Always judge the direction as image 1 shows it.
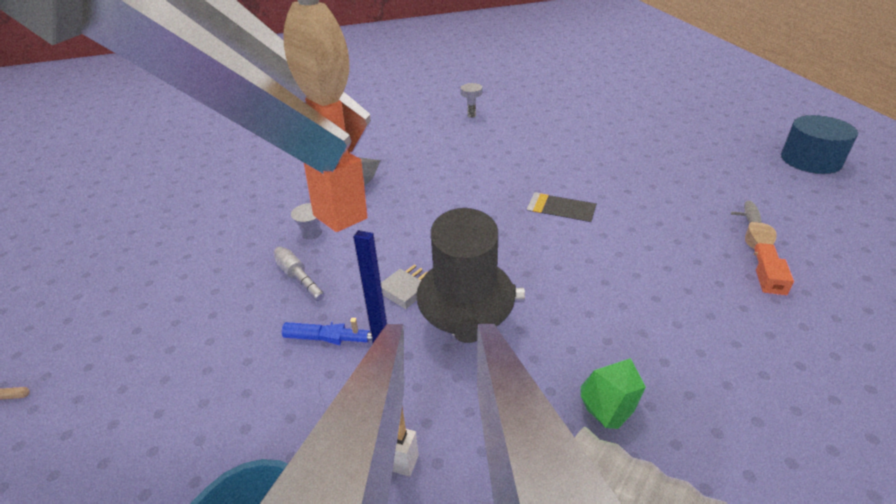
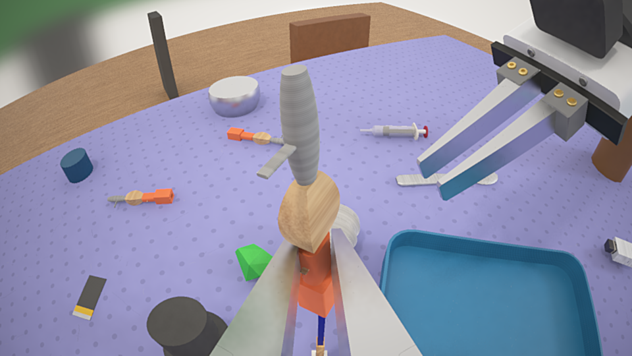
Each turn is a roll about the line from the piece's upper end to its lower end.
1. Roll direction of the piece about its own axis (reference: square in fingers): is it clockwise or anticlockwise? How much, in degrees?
clockwise, 29 degrees
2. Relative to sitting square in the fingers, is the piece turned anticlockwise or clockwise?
clockwise
